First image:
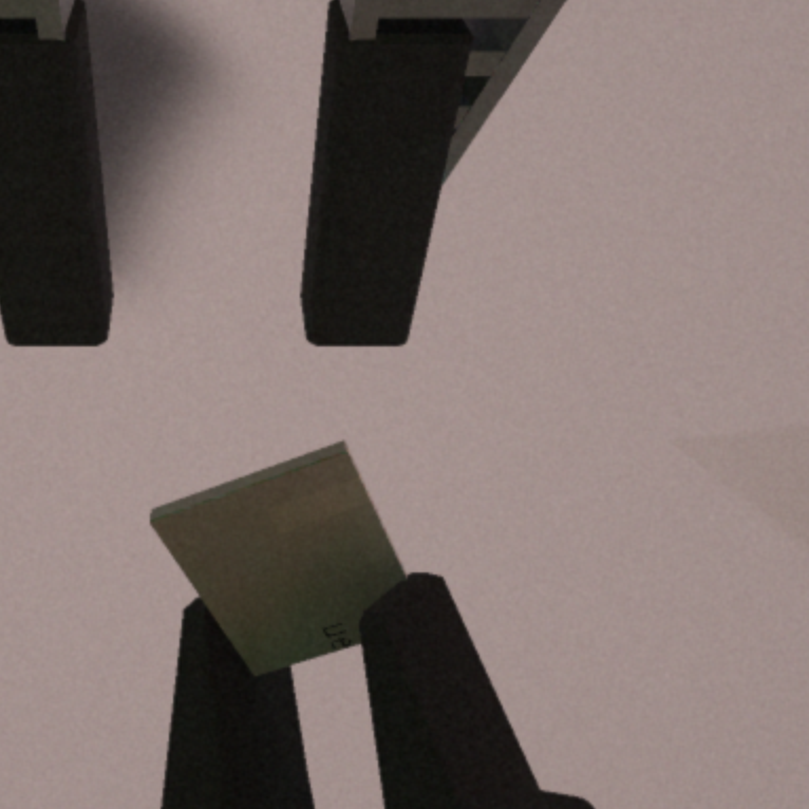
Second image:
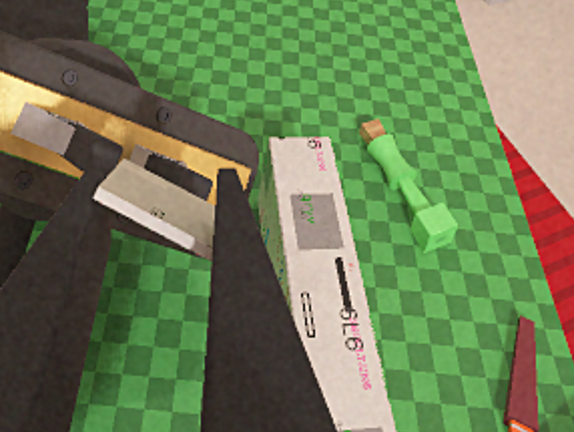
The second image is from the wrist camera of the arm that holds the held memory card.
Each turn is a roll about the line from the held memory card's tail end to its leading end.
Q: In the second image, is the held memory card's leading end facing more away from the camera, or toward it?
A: away
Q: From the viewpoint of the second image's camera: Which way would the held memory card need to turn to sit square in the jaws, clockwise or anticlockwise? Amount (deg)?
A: anticlockwise, 27 degrees
